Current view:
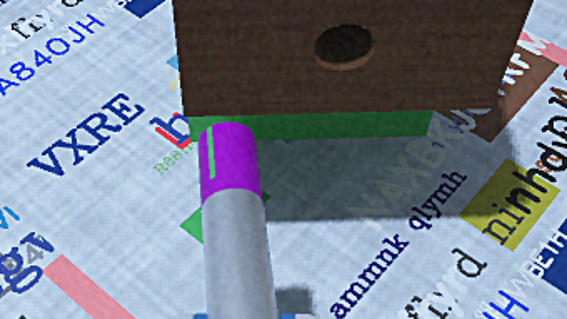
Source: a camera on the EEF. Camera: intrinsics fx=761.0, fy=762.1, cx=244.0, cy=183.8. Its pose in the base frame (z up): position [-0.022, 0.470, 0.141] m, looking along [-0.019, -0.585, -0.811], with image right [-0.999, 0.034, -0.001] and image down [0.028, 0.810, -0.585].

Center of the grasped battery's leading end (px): [226, 141]
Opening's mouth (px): [344, 48]
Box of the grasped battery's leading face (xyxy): [198, 121, 253, 160]
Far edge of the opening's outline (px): [344, 68]
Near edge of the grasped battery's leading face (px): [222, 121]
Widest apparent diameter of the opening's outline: 57 px
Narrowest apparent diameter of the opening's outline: 41 px
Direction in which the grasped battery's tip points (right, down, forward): [-0.08, -0.74, 0.67]

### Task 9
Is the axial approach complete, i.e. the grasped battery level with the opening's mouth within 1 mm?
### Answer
No
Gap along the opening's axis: 21 mm
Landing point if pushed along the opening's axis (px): [224, 59]
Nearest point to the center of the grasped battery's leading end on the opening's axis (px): [357, 129]
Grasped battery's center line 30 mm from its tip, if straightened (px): [229, 289]

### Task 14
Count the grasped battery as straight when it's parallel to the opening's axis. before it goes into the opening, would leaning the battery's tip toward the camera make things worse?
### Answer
no

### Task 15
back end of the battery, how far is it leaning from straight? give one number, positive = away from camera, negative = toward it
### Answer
-6°

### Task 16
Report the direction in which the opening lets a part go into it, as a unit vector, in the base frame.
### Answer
[0.00, -1.00, 0.00]

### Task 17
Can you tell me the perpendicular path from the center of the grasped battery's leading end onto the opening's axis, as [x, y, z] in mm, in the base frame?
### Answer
[-23.5, 0.0, 2.3]

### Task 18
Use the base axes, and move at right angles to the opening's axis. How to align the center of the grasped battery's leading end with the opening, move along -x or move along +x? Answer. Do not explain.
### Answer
-x

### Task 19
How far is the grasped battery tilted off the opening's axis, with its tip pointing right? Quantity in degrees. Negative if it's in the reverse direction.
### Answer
-3

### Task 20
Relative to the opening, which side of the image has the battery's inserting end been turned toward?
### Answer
Left
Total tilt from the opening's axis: 7°
